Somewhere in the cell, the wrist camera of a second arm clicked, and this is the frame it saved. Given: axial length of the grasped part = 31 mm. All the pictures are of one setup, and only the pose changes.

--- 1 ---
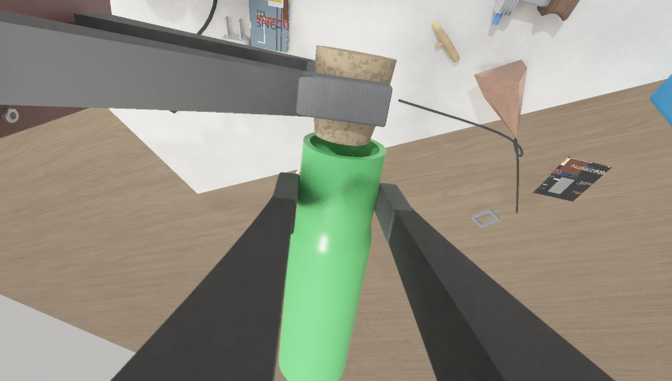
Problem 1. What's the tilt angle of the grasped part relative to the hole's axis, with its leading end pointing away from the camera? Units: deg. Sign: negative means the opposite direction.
-2
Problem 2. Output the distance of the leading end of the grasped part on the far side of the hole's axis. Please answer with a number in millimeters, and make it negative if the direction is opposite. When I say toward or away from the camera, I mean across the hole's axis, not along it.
-1.9
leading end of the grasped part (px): (341, 136)
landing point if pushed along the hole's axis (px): (340, 144)
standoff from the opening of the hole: 3.4 mm

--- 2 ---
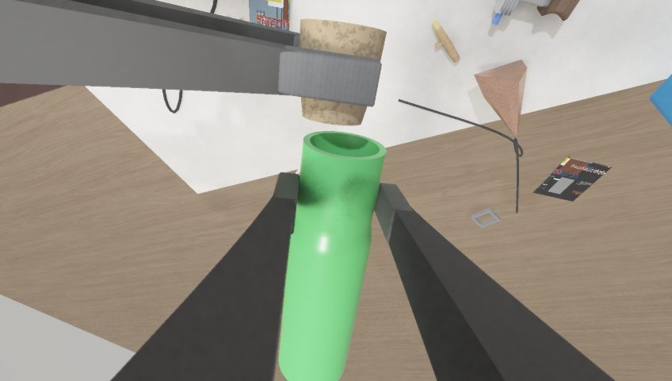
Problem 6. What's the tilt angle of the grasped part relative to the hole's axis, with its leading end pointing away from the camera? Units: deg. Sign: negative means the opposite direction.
-5
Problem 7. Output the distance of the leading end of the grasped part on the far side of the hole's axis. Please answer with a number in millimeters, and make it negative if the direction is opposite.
-8.0
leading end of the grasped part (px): (332, 119)
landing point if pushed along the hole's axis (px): (328, 148)
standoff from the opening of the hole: 11.1 mm
